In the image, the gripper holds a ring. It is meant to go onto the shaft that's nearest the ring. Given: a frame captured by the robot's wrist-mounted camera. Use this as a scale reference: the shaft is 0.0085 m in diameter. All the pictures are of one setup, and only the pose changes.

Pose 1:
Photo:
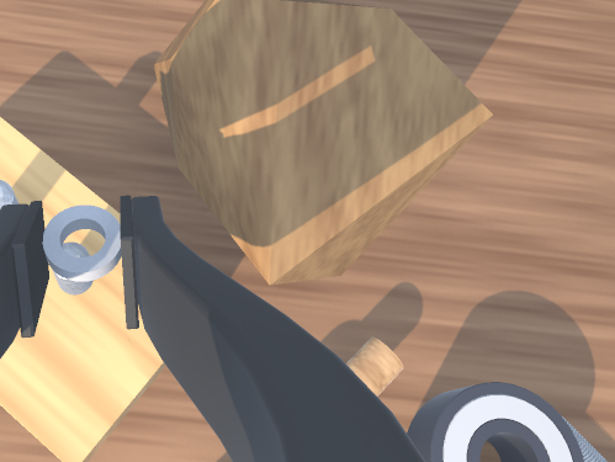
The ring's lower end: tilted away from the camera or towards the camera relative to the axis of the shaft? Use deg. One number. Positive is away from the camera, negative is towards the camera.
-12.3

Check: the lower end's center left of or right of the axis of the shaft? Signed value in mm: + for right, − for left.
+3.5

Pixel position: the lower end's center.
(84, 247)

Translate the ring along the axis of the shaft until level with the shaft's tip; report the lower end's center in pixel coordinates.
(86, 257)

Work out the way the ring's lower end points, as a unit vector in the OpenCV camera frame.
[-0.05, 0.56, 0.83]

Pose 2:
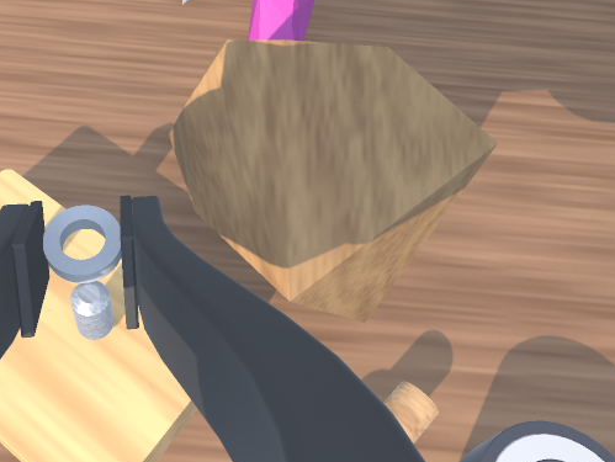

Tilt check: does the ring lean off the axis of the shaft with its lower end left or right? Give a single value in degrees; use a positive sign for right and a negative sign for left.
+1.9

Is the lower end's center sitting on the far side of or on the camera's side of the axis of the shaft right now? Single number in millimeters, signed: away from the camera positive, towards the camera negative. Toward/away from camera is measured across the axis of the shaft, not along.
+4.9

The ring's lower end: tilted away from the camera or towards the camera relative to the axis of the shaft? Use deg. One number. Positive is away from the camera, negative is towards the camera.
+2.1

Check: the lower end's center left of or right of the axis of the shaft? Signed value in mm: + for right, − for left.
+1.0

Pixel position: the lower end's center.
(85, 248)

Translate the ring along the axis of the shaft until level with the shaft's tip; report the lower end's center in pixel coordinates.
(89, 272)

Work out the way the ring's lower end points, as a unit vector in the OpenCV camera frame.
[-0.02, 0.51, 0.86]

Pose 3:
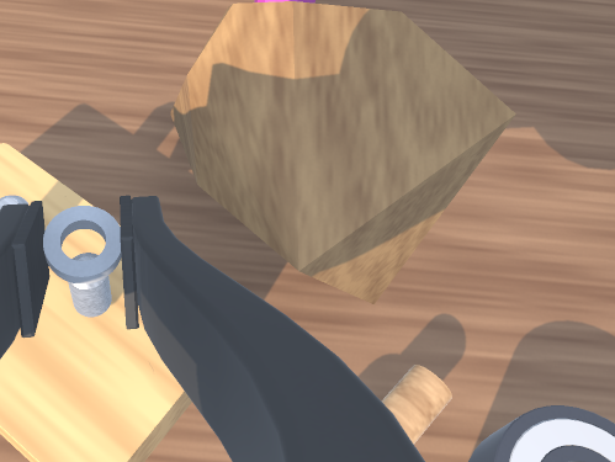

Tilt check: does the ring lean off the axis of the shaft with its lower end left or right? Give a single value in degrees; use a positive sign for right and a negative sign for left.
-1.8

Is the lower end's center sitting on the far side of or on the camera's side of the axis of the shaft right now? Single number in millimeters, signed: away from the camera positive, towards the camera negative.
+3.5

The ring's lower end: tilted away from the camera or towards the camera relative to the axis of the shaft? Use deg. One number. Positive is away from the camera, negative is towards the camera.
+5.7

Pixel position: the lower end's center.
(84, 248)

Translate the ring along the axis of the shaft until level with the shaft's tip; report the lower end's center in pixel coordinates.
(84, 251)

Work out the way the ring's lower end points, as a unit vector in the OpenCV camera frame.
[-0.10, 0.48, 0.87]

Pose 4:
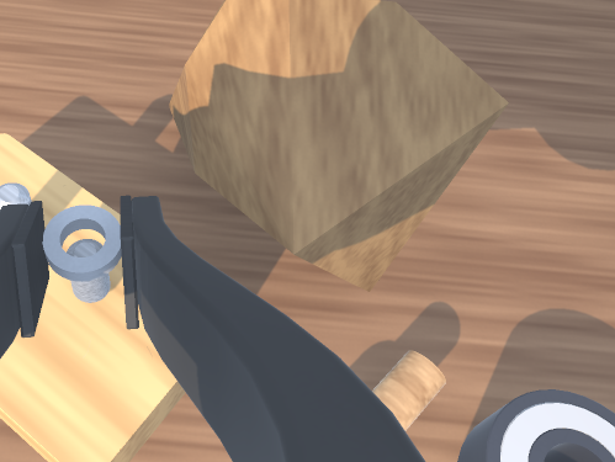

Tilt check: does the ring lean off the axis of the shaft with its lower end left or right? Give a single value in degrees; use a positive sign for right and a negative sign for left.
0.0

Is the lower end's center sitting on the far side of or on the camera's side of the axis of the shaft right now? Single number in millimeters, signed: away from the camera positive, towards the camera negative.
0.0

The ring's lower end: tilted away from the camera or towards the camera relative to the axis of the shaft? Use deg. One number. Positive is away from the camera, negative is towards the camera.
0.0

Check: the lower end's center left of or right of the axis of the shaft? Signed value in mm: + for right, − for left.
0.0

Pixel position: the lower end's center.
(84, 247)

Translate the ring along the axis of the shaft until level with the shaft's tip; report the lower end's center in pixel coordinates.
(85, 251)

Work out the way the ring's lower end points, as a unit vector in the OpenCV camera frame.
[-0.05, 0.56, 0.83]

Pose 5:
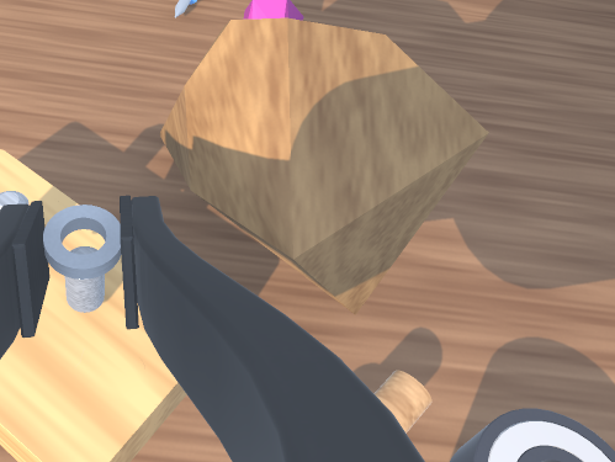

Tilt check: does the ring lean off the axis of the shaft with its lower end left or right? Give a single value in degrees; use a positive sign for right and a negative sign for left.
0.0

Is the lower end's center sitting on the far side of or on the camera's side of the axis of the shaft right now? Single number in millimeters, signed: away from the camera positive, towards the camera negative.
0.0

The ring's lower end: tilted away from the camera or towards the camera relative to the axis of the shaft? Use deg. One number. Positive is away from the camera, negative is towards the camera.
+0.6

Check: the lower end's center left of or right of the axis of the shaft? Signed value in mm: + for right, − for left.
0.0

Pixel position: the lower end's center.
(83, 247)

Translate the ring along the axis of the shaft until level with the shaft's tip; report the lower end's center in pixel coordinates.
(84, 257)

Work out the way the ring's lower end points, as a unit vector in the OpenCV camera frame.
[-0.11, 0.62, 0.77]
